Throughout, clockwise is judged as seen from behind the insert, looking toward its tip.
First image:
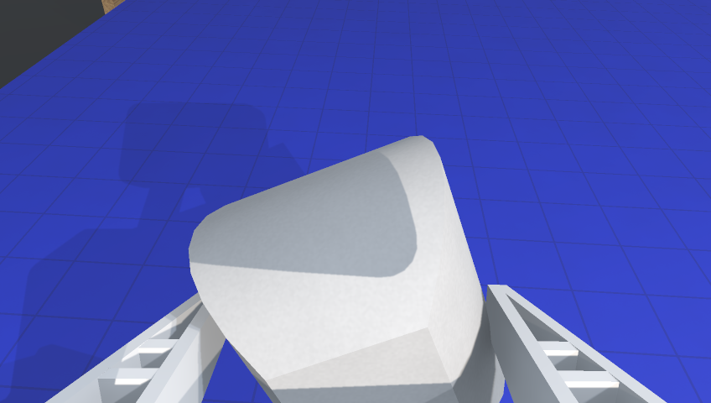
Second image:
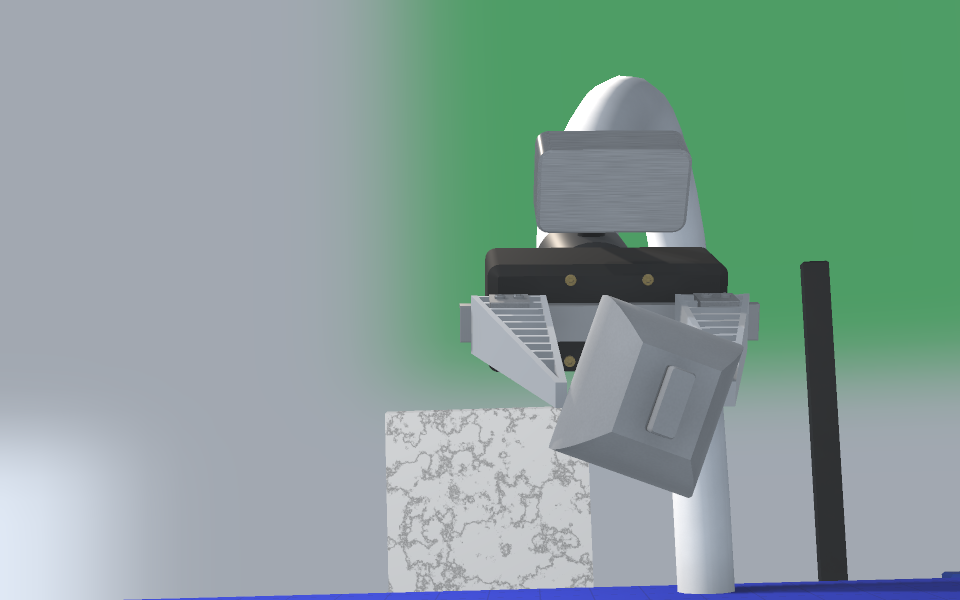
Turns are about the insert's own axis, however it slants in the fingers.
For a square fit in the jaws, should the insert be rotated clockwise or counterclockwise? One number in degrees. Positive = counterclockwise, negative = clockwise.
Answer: -20
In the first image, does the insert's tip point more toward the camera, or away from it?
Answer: Away
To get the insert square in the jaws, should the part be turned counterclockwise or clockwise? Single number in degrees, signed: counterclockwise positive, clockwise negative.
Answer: -20
